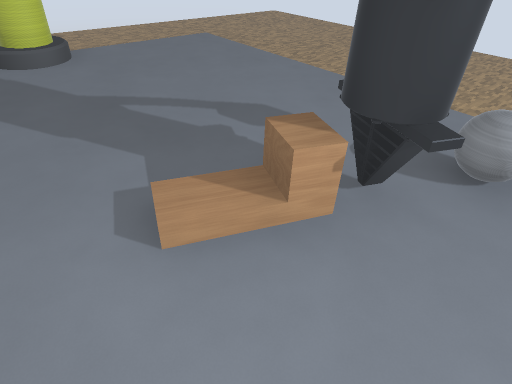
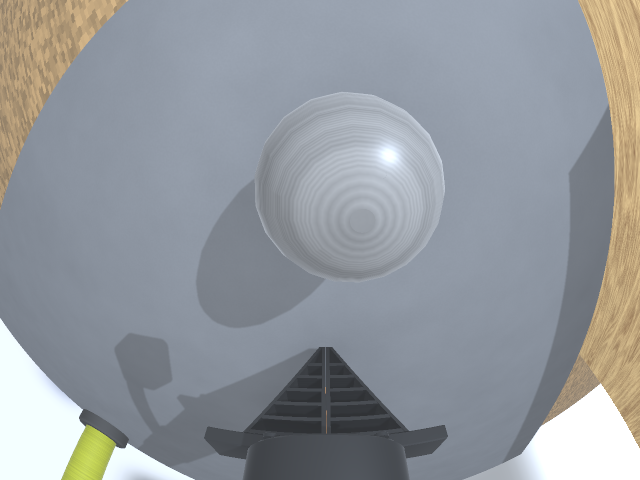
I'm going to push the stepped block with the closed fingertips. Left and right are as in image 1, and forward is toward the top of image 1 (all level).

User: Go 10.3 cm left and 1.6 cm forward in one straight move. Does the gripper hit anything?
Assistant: Yes
